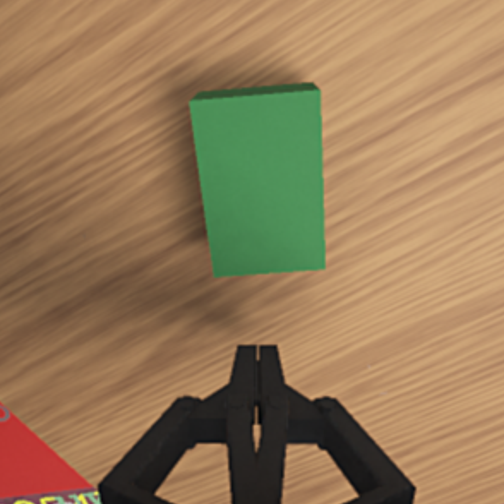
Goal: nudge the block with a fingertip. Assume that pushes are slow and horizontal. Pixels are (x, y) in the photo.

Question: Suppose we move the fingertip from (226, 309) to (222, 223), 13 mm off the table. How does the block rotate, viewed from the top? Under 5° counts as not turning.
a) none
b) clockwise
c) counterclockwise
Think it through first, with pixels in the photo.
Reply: In the photo, it goes mostly up.
The center of mass is at (262, 180).
The push's line passes left of the center of mass.
Pushing up, left of the center of mass, turns it clockwise.
Answer: b
